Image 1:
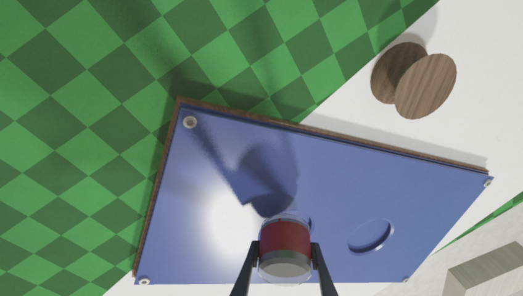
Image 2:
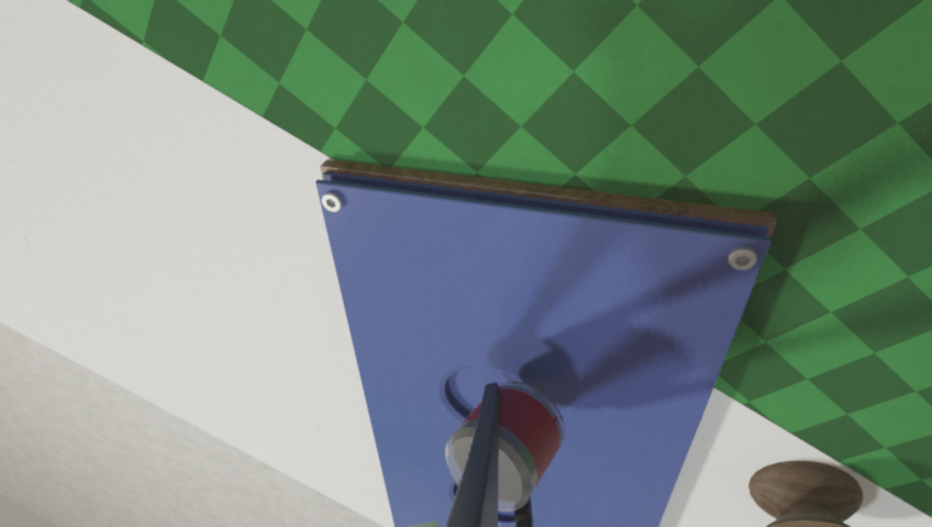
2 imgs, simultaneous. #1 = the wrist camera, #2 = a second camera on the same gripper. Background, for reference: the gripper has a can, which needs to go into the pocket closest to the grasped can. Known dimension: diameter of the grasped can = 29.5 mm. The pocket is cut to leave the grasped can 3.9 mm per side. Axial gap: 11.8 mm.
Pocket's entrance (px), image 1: (286, 232)
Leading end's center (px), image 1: (285, 226)
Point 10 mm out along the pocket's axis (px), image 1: (291, 243)
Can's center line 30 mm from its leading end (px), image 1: (284, 273)
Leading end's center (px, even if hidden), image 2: (526, 416)
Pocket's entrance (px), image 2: (490, 402)
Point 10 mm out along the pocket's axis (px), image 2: (483, 424)
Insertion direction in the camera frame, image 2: [0.28, -0.61, 0.75]
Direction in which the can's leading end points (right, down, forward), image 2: [0.50, -0.33, 0.80]
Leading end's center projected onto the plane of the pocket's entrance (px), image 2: (533, 389)
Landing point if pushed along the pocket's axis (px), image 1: (279, 213)

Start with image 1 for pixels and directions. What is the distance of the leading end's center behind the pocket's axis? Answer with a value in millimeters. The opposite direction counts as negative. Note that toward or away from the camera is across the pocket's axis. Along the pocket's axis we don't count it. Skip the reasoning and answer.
-20.5

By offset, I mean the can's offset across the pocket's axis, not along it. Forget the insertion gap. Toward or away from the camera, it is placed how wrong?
Too much toward the camera

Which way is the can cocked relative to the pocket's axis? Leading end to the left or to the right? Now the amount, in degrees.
Right, 21°

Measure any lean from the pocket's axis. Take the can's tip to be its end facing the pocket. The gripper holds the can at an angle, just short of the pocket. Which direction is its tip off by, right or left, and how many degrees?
Right, 21 degrees

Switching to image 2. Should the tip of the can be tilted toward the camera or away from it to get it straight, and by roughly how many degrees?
Toward the camera, 13°

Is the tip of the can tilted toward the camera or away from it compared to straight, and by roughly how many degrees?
Away from the camera, 13°
